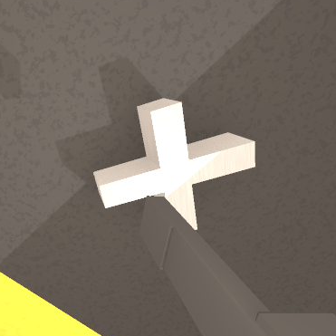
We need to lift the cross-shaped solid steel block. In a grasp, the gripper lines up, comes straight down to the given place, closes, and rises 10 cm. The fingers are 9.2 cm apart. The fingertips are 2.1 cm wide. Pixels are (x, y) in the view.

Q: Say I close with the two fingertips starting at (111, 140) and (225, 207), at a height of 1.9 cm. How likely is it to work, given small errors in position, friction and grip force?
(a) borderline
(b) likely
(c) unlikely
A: a
